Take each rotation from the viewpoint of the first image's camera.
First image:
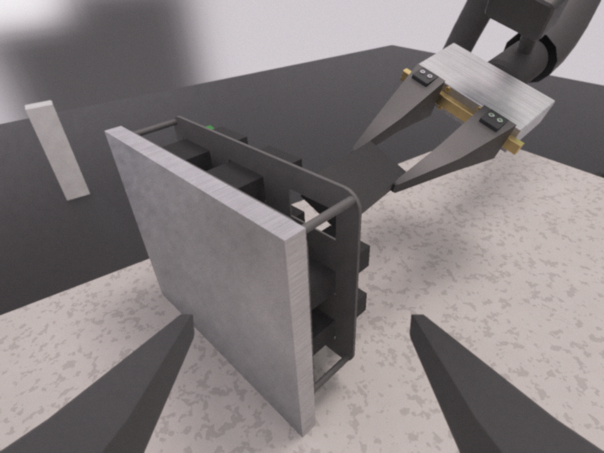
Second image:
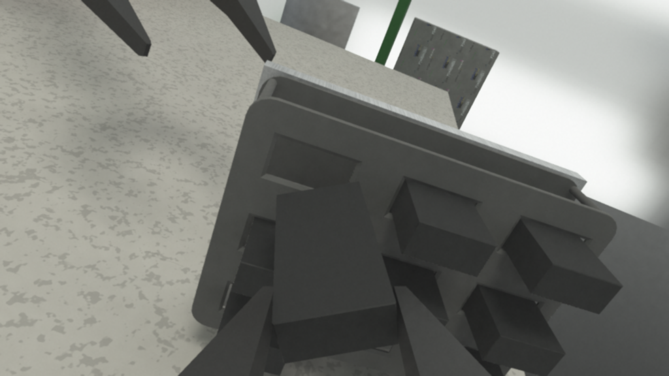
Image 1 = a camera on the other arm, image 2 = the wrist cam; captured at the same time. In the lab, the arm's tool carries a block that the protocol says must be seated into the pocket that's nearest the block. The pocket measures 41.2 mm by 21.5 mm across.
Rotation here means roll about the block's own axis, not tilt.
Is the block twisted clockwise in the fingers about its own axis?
yes
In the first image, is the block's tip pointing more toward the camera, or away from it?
toward
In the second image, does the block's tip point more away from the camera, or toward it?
away
